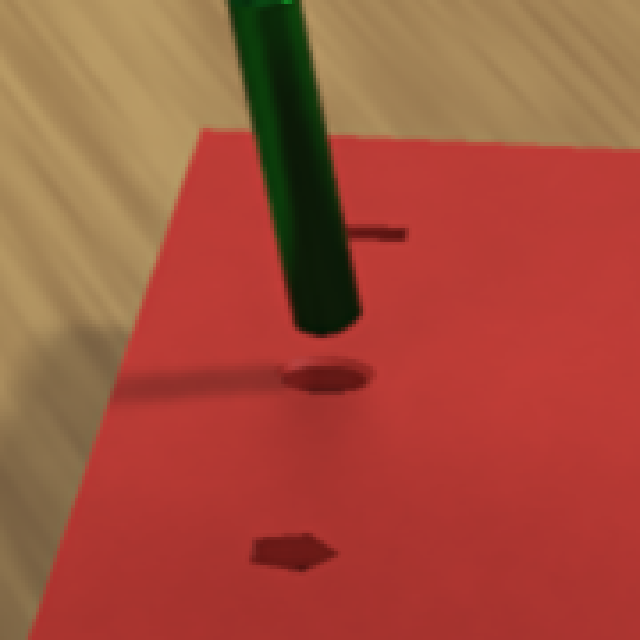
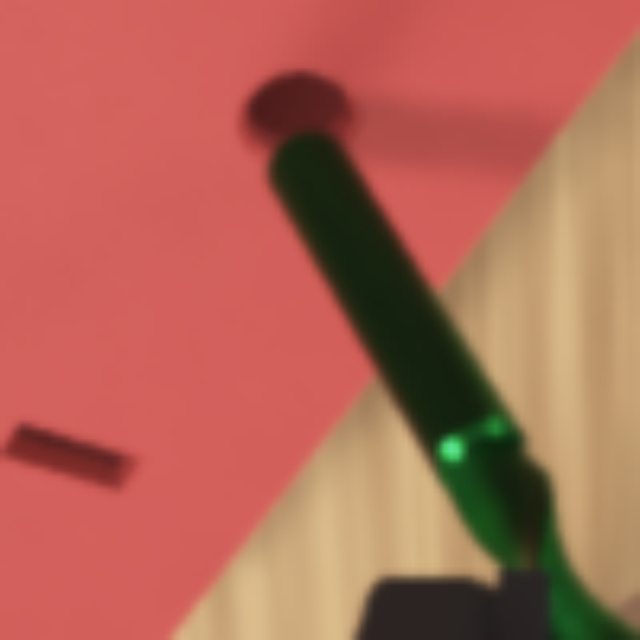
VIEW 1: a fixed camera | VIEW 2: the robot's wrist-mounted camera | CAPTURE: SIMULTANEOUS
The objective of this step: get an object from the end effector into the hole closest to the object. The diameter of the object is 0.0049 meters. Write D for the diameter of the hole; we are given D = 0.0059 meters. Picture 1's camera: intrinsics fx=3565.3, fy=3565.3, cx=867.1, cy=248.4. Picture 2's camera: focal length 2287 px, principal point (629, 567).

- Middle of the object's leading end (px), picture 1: (328, 322)
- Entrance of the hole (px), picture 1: (325, 374)
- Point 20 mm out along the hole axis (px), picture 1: (332, 96)
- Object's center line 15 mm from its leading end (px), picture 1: (289, 128)
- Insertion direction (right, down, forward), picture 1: [-0.07, 0.94, 0.33]
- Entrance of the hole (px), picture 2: (299, 120)
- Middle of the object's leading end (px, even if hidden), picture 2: (304, 162)
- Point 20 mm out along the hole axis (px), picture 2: (341, 367)
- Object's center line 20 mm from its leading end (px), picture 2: (442, 392)
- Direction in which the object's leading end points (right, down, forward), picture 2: [-0.43, -0.68, 0.60]
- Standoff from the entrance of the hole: 4 mm
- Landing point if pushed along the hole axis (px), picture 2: (297, 119)
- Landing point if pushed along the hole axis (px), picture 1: (327, 374)
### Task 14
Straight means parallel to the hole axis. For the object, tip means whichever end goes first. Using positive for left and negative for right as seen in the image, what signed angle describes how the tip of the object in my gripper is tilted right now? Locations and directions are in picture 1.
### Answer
-11°
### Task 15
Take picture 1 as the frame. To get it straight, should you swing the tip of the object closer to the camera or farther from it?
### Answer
closer
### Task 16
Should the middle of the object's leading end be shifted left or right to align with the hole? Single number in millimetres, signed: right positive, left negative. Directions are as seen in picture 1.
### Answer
0
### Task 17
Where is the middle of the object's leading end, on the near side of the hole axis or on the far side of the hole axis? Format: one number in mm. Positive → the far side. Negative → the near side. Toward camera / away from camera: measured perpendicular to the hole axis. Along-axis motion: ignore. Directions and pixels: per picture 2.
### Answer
0
